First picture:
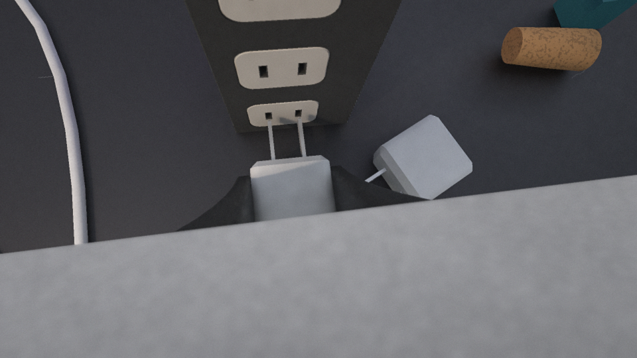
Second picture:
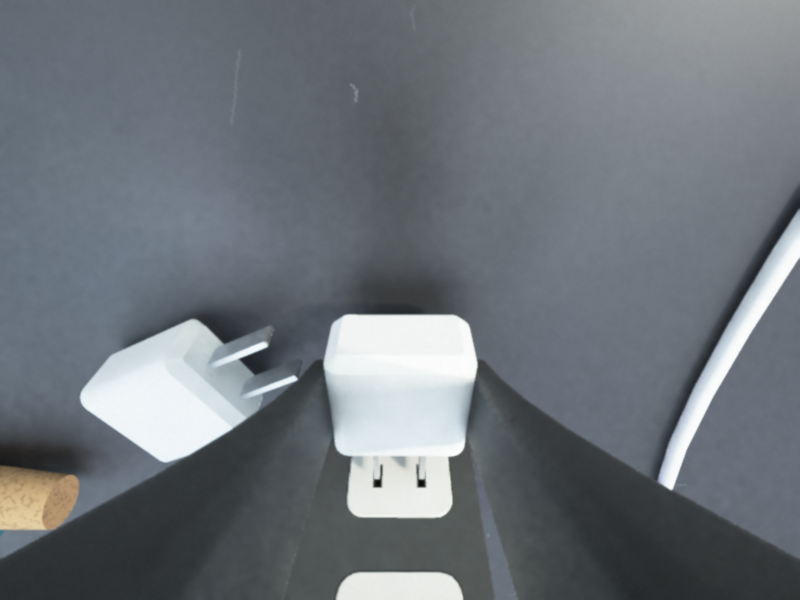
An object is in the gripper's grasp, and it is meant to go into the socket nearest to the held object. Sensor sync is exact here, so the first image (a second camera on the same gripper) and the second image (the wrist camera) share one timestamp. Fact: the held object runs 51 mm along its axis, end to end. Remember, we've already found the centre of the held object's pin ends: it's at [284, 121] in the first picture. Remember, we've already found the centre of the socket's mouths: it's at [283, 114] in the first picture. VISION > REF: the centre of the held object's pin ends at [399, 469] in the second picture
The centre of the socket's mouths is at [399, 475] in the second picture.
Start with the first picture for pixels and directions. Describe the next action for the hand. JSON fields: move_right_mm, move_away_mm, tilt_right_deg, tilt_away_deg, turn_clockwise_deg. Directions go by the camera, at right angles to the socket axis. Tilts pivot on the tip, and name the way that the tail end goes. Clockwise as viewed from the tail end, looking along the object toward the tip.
{"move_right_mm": 0.0, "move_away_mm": -0.1, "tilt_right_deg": 0, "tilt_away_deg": 0, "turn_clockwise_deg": 0}
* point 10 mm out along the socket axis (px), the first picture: [286, 136]
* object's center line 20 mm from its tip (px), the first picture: [289, 166]
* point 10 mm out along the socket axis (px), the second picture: [399, 455]
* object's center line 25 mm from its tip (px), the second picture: [399, 413]
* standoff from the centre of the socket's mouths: 3.1 mm
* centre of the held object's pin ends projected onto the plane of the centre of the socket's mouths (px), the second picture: [399, 475]
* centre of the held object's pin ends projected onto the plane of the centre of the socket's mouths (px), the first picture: [283, 114]
